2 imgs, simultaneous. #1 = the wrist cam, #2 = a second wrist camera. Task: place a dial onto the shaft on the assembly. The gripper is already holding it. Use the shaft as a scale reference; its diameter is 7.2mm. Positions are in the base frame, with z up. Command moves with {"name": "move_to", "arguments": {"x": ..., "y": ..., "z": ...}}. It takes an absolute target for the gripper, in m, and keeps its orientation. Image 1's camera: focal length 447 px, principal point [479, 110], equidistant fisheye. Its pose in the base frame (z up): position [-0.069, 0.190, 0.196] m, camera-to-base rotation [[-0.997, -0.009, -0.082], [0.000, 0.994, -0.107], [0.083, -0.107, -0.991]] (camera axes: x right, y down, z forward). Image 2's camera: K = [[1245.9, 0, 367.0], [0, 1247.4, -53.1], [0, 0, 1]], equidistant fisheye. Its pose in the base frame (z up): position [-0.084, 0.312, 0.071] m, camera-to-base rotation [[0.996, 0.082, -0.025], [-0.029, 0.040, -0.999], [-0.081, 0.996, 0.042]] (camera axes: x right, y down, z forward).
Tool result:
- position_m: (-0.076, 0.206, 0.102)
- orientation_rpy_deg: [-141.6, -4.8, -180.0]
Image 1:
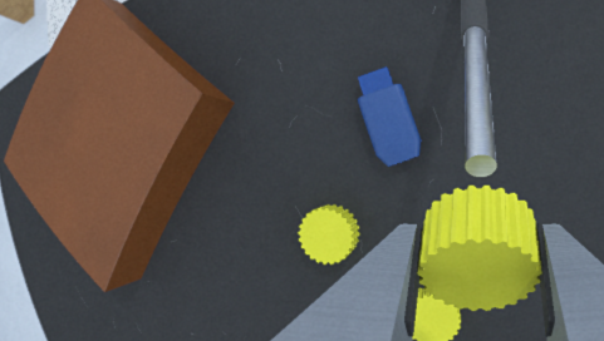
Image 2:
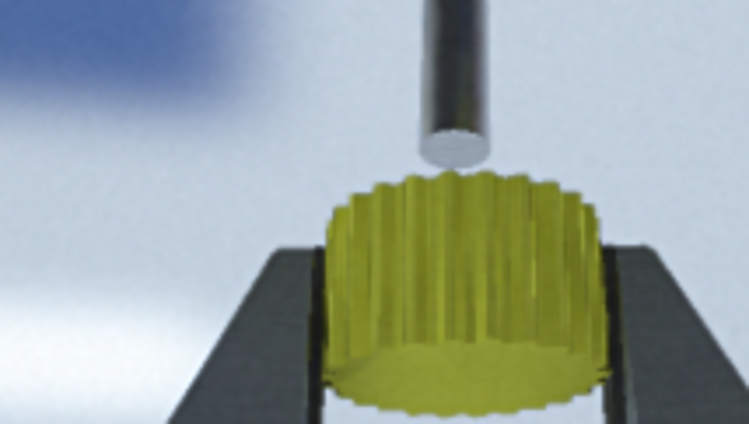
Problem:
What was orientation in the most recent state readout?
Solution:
[-141.6, -4.8, -180.0]

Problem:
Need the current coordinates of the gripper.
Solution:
(-0.076, 0.206, 0.102)

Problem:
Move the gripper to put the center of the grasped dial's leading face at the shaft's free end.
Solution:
{"name": "move_to", "arguments": {"x": -0.077, "y": 0.193, "z": 0.098}}
